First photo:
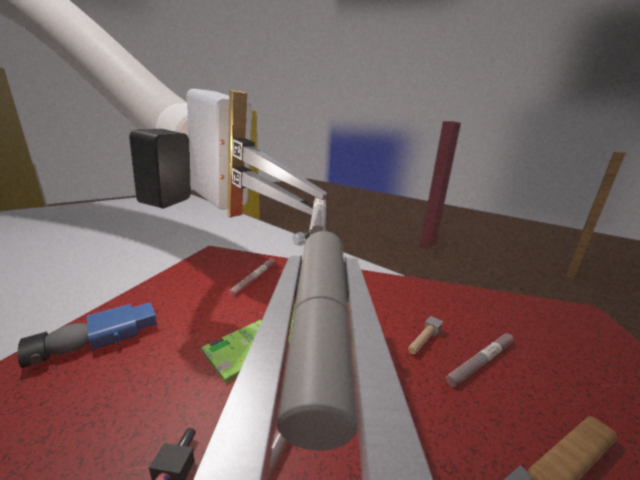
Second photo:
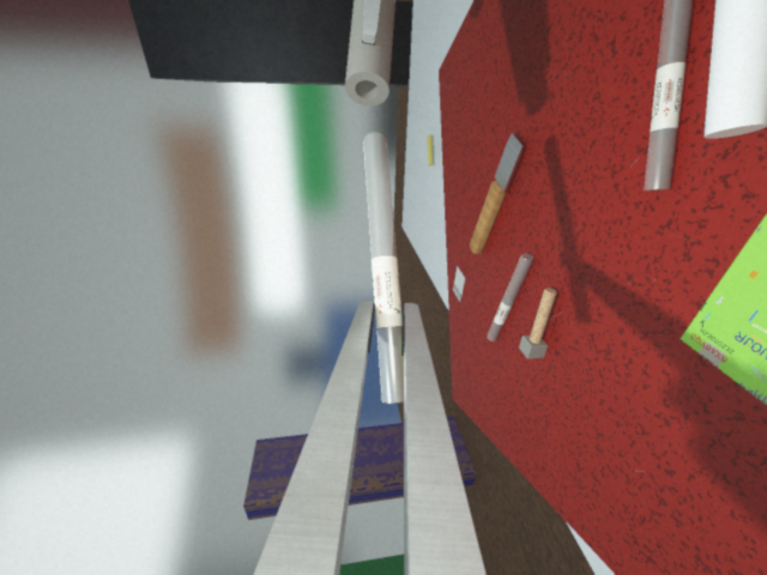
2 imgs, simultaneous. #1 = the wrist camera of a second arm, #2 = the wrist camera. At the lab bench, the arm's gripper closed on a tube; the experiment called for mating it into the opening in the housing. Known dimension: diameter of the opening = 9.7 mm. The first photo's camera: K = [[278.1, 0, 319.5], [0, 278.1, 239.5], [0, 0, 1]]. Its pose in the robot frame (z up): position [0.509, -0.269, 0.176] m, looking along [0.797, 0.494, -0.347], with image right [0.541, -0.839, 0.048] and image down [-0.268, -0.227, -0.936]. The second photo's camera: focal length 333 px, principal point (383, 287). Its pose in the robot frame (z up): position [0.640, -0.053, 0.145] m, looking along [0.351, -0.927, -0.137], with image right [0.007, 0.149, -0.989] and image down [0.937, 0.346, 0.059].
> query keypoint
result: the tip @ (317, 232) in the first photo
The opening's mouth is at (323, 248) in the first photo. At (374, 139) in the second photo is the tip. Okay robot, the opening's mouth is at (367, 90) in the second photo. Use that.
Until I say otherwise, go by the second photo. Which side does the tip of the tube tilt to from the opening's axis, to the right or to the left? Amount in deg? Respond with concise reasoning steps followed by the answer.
Tip at (374, 139)
50 mm back along its center line: (384, 265)
If it were straight, that would be at (364, 264)
The difference has a component of 20.1 px to the right
At about 2.82 px/mm, that's 20.1 / 2.82 = 7.1 mm
Its tail end leans asin(7.1 / 50) = 8° that way, so its tip points to the left
Answer: left, 8 deg
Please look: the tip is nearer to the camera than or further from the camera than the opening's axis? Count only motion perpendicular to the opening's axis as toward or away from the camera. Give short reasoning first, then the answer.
The second photo: tip at (374, 139), opening at (367, 90)
The first photo: tip at (317, 232), opening at (323, 248)
Let g be the gap along the axis, d the offset away from the second photo's camera, and s the offset to the right in the second photo
s ≈ 4.6 mm
In the second photo it looks 15.7 mm out along the axis: 0.74 g + 0.67 d - 0.01 s = 15.7
In the first photo it looks -3.7 mm across the axis (right is positive): 1.0 d - 0.05 s = -3.7
Solving: g = 24.4 mm, d = -3.5 mm
Answer: nearer
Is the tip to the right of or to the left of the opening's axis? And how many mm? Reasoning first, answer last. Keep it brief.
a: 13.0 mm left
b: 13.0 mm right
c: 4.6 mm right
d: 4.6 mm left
Tip at (374, 139), opening at (367, 90)
Gap along the axis ≈ 24.4 mm
Pushed straight in, it lands at (379, 84)
Its miss has a component of 11.5 px to the right
Scale that way ≈ 2.49 px/mm
Offset = 11.5 / 2.49 = 4.6 mm
Answer: c
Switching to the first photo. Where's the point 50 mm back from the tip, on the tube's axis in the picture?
(319, 209)
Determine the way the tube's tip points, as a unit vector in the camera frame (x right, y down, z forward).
[-0.02, 0.35, -0.94]
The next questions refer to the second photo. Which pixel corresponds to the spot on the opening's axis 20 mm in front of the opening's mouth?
(363, 133)
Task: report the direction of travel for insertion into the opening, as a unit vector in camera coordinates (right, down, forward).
[0.07, -0.98, 0.20]
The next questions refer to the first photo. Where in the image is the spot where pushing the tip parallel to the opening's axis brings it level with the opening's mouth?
(315, 256)
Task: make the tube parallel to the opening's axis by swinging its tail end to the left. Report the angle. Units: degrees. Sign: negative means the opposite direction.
0
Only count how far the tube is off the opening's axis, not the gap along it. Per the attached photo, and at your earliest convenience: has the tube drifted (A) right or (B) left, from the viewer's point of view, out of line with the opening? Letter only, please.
B
